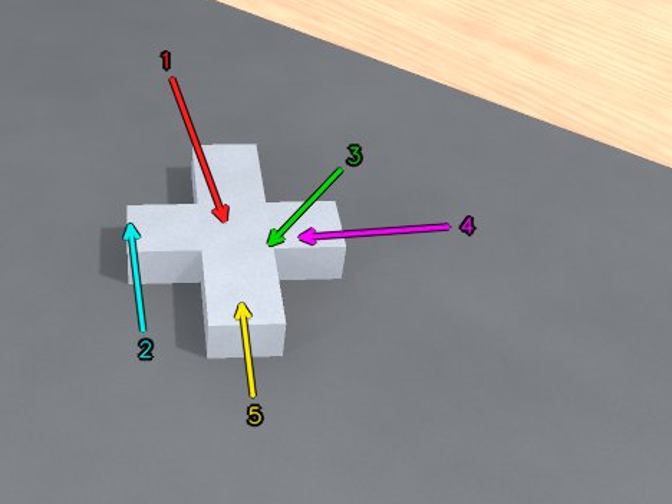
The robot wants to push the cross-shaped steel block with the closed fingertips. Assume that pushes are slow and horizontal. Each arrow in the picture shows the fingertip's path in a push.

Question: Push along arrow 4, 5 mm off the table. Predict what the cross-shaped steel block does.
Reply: It slides along with almost no turn.

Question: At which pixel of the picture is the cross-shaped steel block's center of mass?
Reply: (233, 241)

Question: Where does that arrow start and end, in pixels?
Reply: From (447, 226) to (301, 237)
